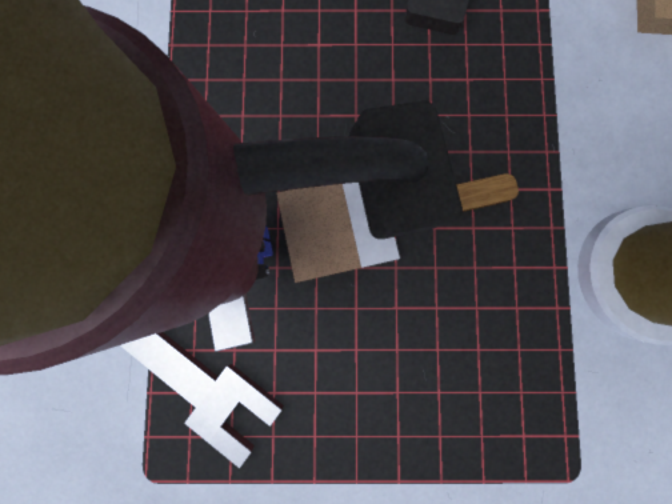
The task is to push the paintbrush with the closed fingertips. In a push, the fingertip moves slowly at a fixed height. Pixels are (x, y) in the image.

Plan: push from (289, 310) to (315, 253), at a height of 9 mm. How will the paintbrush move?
It slides, and turns clockwise by about 15° (seen from above).
